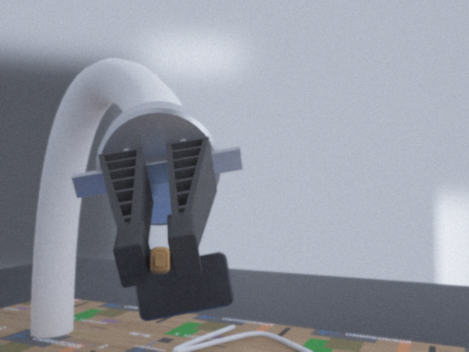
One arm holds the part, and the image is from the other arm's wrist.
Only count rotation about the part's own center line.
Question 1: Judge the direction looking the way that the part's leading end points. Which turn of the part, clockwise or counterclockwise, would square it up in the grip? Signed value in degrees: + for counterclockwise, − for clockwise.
-9
